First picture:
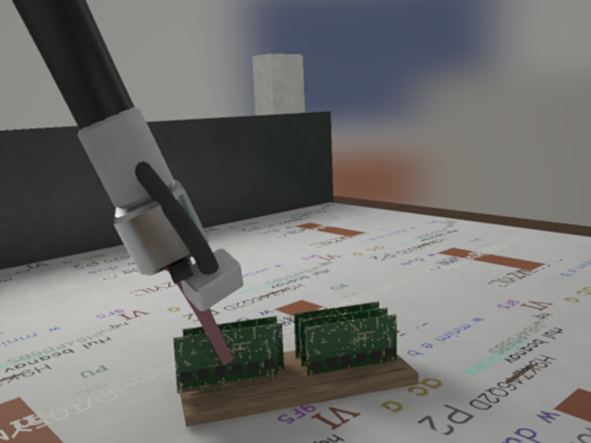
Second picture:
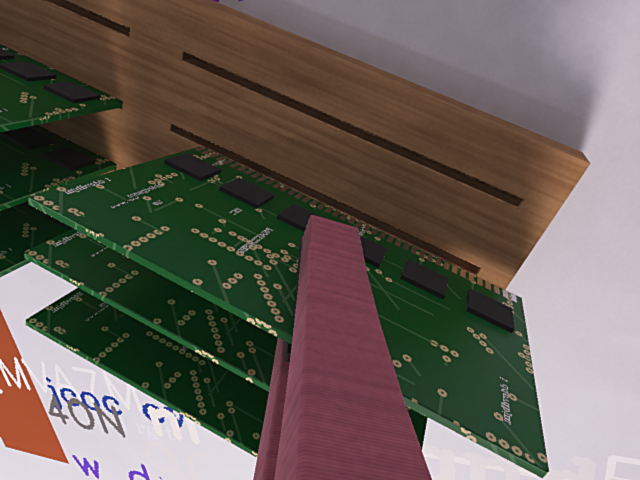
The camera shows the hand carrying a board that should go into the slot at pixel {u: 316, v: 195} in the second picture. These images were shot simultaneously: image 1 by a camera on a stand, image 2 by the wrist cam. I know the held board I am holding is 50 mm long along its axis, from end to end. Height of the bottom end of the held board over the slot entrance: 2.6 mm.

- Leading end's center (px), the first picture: (228, 385)
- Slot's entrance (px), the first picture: (241, 386)
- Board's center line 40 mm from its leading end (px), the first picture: (226, 341)
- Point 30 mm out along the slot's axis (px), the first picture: (239, 353)
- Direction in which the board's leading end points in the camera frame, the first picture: [0.02, 0.97, 0.25]
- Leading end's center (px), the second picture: (350, 219)
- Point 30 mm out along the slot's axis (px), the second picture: (262, 244)
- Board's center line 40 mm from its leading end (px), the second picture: (286, 294)
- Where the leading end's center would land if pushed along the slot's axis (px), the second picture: (353, 216)
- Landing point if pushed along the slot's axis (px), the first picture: (228, 387)
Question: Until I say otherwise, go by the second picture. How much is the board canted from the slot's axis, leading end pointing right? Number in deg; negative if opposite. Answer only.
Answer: -1
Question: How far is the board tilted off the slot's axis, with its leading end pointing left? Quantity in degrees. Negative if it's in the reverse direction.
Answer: 1
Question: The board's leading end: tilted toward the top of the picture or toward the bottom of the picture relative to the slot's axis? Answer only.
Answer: Down
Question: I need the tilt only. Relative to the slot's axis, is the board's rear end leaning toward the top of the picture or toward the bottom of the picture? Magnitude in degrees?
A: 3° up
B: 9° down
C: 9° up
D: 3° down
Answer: A
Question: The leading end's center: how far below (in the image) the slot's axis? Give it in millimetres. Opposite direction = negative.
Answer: 4
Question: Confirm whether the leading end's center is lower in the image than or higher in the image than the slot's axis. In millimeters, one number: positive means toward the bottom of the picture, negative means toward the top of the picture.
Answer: 4
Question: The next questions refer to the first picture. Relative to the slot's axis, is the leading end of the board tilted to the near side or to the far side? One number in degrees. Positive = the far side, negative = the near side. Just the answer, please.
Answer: 3
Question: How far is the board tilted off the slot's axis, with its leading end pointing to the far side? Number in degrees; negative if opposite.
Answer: 3
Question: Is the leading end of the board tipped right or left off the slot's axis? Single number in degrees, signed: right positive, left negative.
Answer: -1
